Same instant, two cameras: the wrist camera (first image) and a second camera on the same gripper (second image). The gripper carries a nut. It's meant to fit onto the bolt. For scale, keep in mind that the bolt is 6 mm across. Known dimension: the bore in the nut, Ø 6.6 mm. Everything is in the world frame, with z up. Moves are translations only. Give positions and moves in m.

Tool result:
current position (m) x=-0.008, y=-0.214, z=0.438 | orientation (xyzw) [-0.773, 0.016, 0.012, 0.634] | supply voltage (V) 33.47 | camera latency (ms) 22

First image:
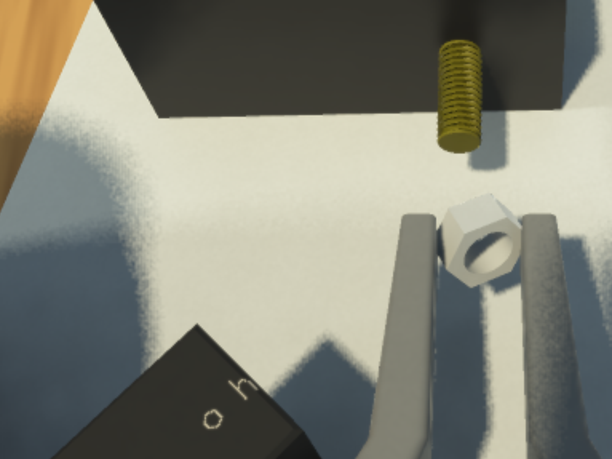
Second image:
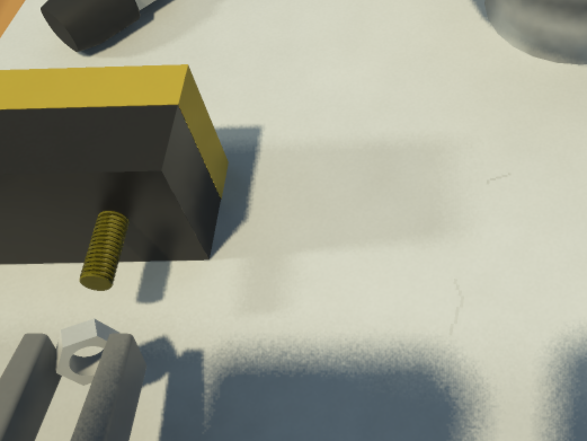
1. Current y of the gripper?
-0.214
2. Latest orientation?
[-0.773, 0.016, 0.012, 0.634]
